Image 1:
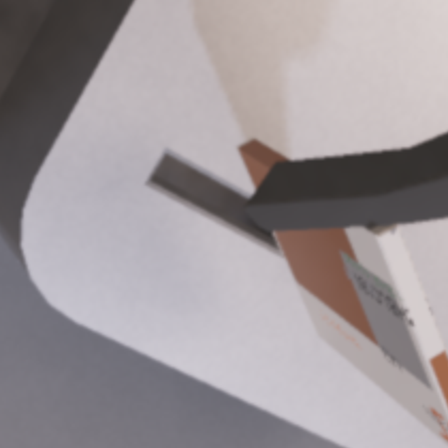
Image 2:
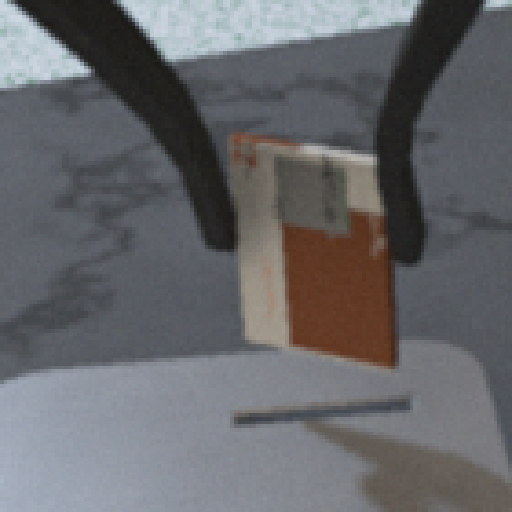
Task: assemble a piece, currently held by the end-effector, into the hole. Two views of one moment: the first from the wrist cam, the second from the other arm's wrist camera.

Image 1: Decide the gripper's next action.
Roll the piece 34° anticlockwise, as seen from its tail end. Then push it straight in.
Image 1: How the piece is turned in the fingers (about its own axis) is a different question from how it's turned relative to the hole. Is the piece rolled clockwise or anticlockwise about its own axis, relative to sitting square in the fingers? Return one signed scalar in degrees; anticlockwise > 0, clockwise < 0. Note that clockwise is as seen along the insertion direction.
-14
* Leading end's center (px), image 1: (285, 239)
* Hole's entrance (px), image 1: (251, 218)
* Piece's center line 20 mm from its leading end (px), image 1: (370, 301)
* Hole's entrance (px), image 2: (324, 410)
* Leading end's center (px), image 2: (321, 353)
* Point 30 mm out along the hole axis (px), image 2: (311, 223)
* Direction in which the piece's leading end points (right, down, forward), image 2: [0.02, 0.90, 0.43]
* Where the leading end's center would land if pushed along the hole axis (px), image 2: (325, 411)
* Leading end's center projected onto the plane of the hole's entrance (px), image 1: (252, 214)
